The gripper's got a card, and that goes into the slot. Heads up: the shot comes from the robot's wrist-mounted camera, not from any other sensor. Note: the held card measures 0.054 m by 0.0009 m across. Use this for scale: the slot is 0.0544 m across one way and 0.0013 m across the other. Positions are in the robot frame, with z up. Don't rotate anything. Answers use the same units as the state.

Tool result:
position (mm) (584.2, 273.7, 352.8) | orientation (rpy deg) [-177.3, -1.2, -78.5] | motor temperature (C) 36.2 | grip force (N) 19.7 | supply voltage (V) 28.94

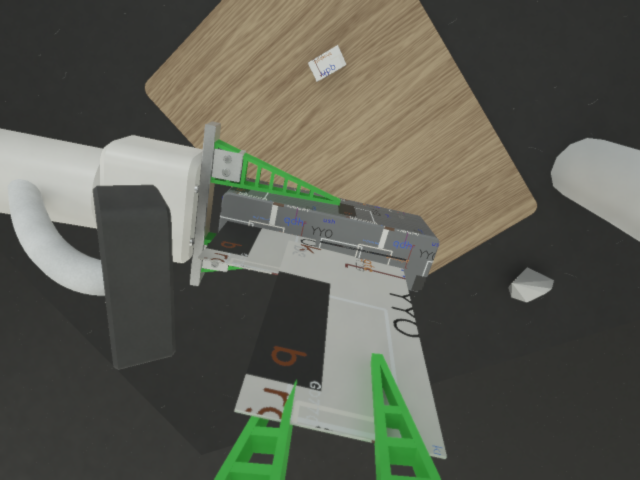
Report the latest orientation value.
[-177.3, -1.2, -78.5]
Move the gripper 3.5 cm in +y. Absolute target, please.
(584.2, 308.7, 352.8)
